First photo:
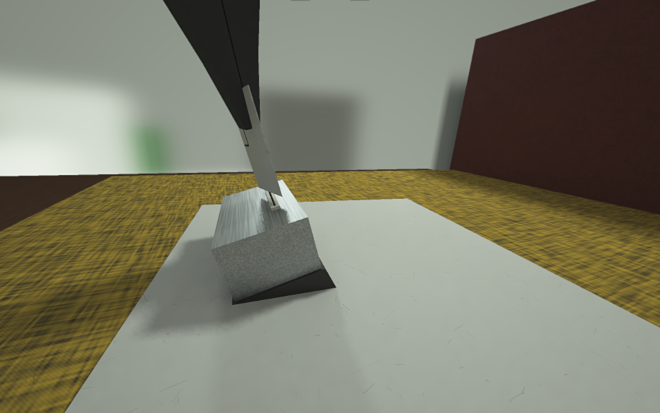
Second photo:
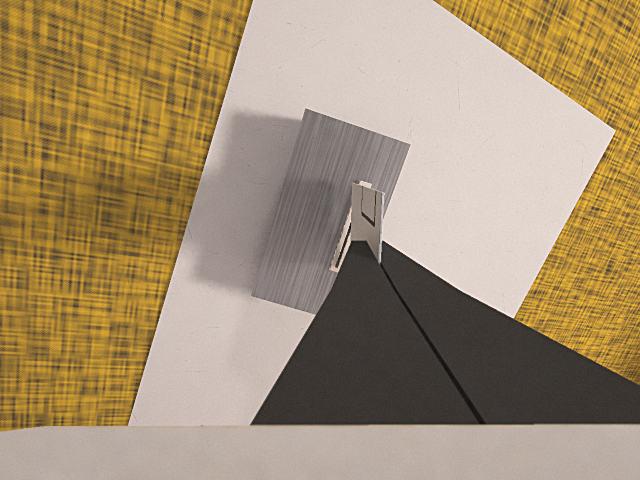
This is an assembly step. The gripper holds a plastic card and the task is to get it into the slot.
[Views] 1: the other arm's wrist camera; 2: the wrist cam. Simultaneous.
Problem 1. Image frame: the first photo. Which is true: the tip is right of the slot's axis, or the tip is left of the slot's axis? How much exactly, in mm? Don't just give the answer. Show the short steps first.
Tip at [269, 191], slot at [271, 196]
Gap along the axis ≈ 4.3 mm
Pushed straight in, it lands at [270, 196]
Its miss has a component of 0.1 px left
Scale that way ≈ 1.1 px/mm
Offset = 0.1 / 1.1 = 0.1 mm
=> 0.1 mm left
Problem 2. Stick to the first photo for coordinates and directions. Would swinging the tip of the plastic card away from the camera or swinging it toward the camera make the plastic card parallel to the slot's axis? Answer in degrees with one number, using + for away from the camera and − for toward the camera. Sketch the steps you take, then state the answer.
If it were straight, the plastic card would be seen about 74° from end-on
It's seen about 74° from end-on
Its back end leans 74 - 74 = 0°
=> 0
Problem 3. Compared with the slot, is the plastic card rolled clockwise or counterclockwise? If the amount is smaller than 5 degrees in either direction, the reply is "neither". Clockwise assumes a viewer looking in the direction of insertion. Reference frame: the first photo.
counterclockwise
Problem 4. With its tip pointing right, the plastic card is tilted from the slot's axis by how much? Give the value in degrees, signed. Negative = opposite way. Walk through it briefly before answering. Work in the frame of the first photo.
Tip at [269, 191]
50 mm back along its center line: [251, 137]
If it were straight, that would be at [251, 137]
The difference has a component of 0.0 px right
At about 1.21 px/mm, that's 0.0 / 1.21 = 0.0 mm
Its back end leans asin(0.0 / 50) = 0° that way
=> 0
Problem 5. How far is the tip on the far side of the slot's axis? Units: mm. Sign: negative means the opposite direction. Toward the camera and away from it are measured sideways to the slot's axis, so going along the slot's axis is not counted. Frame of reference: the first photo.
+1.8
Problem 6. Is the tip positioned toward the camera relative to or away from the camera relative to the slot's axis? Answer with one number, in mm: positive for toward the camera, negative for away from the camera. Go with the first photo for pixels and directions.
-1.8
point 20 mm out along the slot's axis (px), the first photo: [264, 176]
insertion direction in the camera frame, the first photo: [0.21, 0.90, 0.38]
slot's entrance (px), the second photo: [349, 228]
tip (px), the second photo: [351, 226]
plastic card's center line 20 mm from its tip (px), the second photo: [355, 233]
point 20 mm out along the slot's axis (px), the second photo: [353, 234]
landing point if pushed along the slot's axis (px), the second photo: [350, 225]
